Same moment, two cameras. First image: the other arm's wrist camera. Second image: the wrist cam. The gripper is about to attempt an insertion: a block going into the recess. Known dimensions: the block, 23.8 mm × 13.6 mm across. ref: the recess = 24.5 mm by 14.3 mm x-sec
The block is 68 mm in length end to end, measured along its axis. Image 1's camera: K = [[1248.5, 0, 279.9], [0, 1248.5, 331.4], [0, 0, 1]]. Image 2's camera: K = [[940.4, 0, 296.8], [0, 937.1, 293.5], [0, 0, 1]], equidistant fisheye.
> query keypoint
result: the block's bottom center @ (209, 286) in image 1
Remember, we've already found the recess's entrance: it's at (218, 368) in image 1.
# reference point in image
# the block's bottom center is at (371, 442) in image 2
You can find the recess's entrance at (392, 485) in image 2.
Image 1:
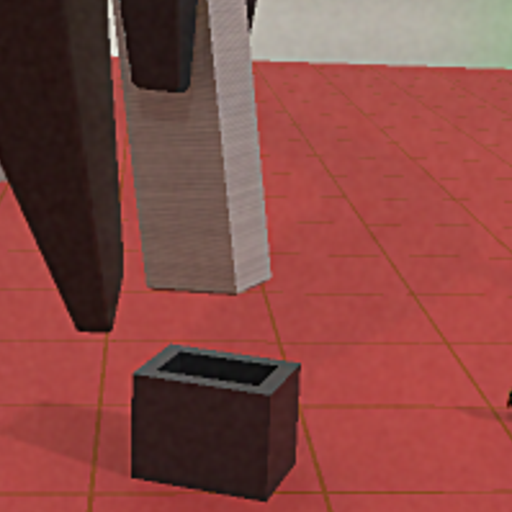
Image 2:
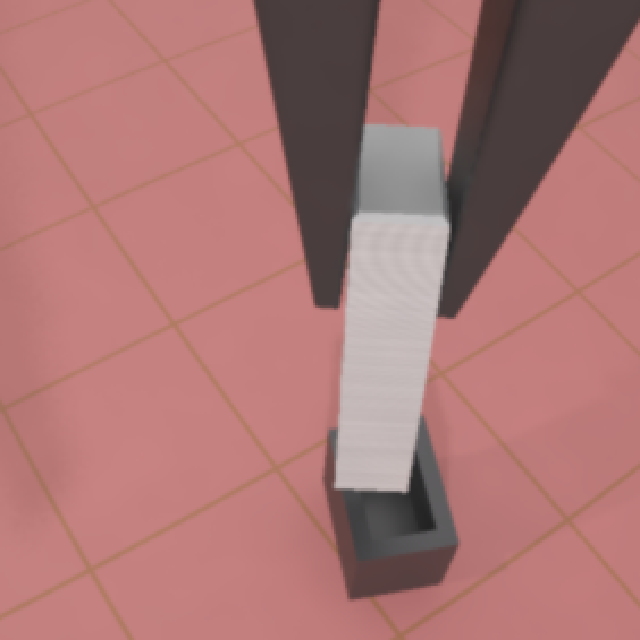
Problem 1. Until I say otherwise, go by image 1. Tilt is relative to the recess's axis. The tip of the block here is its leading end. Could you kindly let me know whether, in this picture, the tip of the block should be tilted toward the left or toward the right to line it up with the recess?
The tip should be tilted toward the left.

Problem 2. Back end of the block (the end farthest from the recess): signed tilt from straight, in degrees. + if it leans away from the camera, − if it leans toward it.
3°

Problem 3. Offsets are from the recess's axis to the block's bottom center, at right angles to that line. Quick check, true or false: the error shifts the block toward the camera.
True

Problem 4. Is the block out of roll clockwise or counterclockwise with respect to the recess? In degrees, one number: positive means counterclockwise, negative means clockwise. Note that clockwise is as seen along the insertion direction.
-14

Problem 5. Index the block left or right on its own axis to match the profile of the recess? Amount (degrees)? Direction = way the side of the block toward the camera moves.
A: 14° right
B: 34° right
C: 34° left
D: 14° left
A
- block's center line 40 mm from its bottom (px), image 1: (189, 100)
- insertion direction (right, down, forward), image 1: [-0.04, 0.95, 0.31]
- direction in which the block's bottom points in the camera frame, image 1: [0.09, 0.96, 0.27]
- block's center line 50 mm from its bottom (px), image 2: (391, 255)
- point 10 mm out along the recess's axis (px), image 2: (397, 464)
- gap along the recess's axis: 21 mm
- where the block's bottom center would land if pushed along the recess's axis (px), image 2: (362, 489)
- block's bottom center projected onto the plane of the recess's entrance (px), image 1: (206, 377)
